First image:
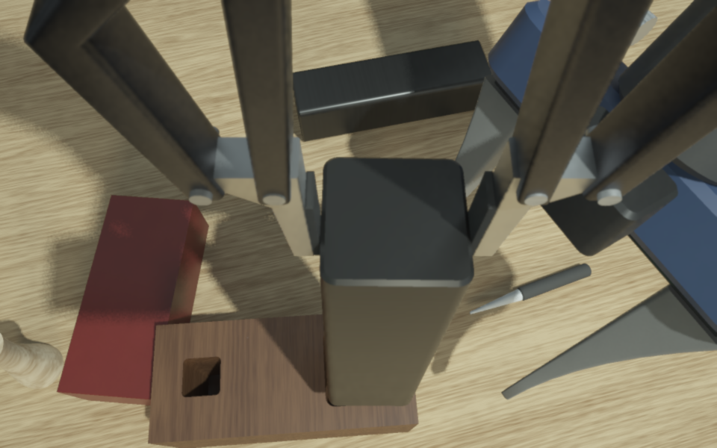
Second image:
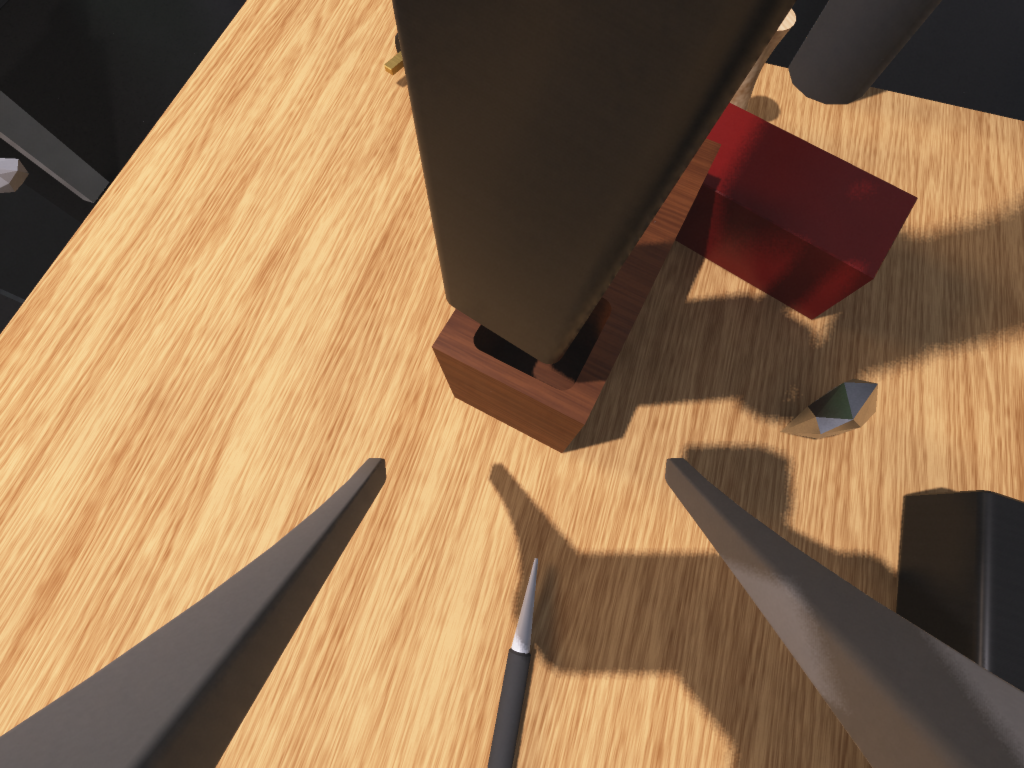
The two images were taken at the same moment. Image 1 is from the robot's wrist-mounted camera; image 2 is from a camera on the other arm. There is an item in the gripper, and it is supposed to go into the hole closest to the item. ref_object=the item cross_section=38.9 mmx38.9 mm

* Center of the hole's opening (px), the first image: (361, 365)
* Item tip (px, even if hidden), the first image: (369, 364)
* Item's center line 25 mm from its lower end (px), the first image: (372, 349)
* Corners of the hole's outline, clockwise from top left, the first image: (322, 330), (395, 325), (403, 401), (325, 407)
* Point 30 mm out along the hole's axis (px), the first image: (362, 354)
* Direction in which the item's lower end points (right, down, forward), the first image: [-0.03, 0.49, 0.87]
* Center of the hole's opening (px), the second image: (543, 323)
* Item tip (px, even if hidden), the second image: (531, 283)
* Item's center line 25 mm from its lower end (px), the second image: (543, 237)
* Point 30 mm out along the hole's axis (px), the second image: (550, 279)
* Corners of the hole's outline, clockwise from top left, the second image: (520, 259), (615, 303), (568, 395), (468, 344)
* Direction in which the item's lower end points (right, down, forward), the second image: [-0.07, 0.22, 0.97]
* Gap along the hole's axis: 28.8 mm
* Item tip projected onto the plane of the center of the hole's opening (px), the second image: (527, 325)
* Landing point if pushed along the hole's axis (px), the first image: (368, 374)
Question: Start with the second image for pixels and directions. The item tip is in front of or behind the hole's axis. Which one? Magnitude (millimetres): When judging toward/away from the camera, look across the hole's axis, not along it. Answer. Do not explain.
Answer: 1.4 mm in front
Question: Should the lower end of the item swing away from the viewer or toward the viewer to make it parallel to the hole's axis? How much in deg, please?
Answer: 4 degrees toward
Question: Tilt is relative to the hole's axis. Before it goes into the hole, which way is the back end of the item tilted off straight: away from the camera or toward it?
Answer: The back end is tilted 4° toward the camera.
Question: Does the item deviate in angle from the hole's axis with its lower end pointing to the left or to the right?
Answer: Left
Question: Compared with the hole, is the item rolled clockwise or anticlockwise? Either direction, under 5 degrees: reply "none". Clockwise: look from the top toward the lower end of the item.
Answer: none
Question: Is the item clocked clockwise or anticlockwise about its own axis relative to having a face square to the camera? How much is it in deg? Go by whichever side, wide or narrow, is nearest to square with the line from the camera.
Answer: 18 degrees clockwise
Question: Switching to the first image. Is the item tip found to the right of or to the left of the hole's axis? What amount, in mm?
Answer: 3.6 mm right
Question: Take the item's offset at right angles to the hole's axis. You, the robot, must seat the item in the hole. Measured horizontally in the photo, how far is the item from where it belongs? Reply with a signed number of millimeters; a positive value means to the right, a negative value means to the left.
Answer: +3.6 mm
